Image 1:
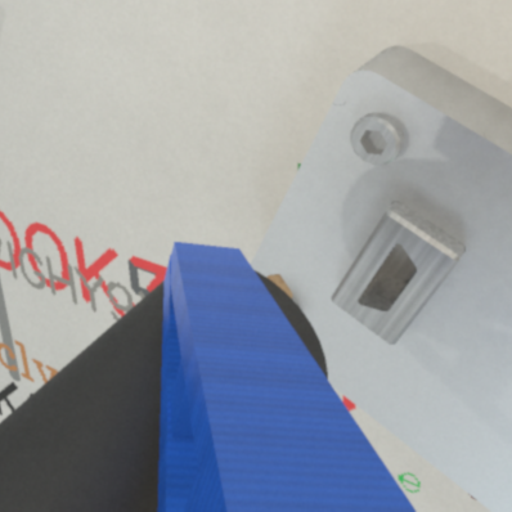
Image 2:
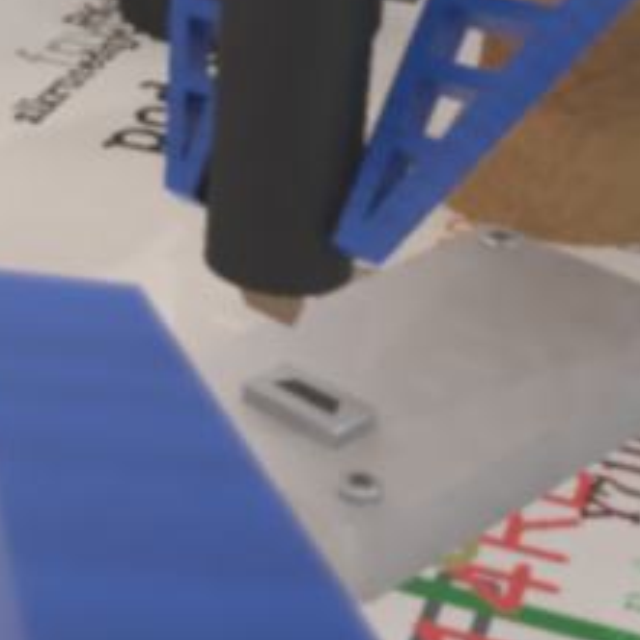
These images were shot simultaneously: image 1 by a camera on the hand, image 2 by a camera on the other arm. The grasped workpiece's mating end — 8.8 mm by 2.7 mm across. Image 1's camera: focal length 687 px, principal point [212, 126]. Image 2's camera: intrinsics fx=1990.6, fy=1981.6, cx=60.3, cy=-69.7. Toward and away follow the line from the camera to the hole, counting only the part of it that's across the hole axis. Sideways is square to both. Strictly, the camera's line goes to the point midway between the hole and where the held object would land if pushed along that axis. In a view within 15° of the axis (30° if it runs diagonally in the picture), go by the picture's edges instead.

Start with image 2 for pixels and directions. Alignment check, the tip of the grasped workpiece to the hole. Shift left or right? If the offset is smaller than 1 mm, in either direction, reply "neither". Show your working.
Tip at [274, 313], hole at [309, 394]
Gap along the axis ≈ 12.3 mm
Pushed straight in, it lands at [266, 413]
Its miss has a component of 41.6 px left
Scale that way ≈ 9.06 px/mm
Offset = 41.6 / 9.06 = 4.6 mm
=> right

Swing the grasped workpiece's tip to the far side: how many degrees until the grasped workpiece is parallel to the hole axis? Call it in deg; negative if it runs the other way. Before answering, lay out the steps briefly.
Tip at [274, 313]
30 mm back along its center line: [294, 55]
If it were straight, that would be at [293, 55]
The difference has a component of 0.2 px to the near side
At about 3.3 px/mm, that's 0.2 / 3.3 = 0.1 mm
Its rear end leans asin(0.1 / 30) = 0° that way
=> 0

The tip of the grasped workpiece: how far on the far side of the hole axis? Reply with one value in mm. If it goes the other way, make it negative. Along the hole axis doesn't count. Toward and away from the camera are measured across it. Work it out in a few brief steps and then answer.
Image 2: tip at [274, 313], hole at [309, 394]
Image 1: tip at [273, 304], hole at [389, 282]
Let g be the gap along the axis, d the offset away from image 2's camera, and s the offset to the right in image 2
s ≈ -4.6 mm
In image 2 it looks 8.1 mm out along the axis: 0.87 g + 0.49 d + 0.01 s = 8.1
In image 1 it looks 7.4 mm out along the axis: 0.63 g - 0.48 d + 0.61 s = 7.4
Solving: g = 12.3 mm, d = -5.2 mm
=> -5.2

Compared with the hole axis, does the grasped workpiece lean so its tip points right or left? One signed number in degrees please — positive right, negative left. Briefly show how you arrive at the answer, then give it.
Tip at [274, 313]
30 mm back along its center line: [294, 55]
If it were straight, that would be at [293, 55]
The difference has a component of 0.9 px right
At about 9.68 px/mm, that's 0.9 / 9.68 = 0.1 mm
Its rear end leans asin(0.1 / 30) = 0° that way
=> 0
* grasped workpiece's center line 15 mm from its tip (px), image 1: [173, 420]
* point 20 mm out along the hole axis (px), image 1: [297, 418]
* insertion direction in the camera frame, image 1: [0.55, -0.35, 0.76]
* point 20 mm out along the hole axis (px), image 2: [323, 232]
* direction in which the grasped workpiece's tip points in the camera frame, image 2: [-0.04, 0.96, 0.29]
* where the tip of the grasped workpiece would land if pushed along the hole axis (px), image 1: [331, 238]
